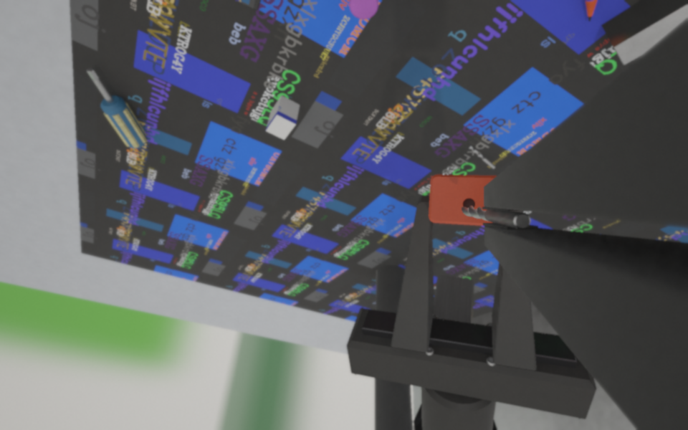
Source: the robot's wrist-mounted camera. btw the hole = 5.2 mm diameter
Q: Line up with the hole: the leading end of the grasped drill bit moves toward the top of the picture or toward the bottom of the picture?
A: up
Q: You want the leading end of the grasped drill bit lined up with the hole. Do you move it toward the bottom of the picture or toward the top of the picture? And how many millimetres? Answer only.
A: 2.4 mm up
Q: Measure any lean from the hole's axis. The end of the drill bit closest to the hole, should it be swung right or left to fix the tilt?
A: It should be swung right.
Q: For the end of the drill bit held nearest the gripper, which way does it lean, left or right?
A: right
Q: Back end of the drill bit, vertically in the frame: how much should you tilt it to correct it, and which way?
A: 2.0°, up
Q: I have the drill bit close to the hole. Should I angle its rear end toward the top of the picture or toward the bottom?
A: Top
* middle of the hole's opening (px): x=468, y=204
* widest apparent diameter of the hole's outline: 13 px
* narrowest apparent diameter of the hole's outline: 12 px
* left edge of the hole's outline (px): x=462, y=204
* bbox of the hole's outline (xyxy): [462, 198, 475, 210]
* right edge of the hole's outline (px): x=475, y=204
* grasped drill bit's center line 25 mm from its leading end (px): x=486, y=214
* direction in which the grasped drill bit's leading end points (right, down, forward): [0.06, -0.06, 1.00]
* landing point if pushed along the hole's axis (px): x=466, y=209
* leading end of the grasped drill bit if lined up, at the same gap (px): x=468, y=204
